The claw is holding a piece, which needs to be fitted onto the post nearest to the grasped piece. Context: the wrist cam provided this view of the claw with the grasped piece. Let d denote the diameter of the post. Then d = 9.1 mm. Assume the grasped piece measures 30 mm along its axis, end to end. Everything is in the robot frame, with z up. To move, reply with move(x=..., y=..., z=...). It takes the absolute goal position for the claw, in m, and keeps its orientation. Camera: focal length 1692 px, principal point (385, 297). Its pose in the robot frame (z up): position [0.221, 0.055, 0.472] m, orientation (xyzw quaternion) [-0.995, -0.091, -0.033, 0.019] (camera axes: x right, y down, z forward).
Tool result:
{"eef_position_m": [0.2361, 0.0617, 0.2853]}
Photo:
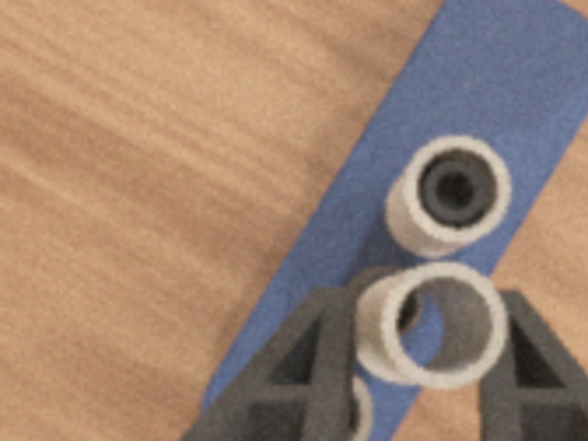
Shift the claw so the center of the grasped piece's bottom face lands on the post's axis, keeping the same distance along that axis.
move(x=0.2339, y=0.0646, z=0.2853)
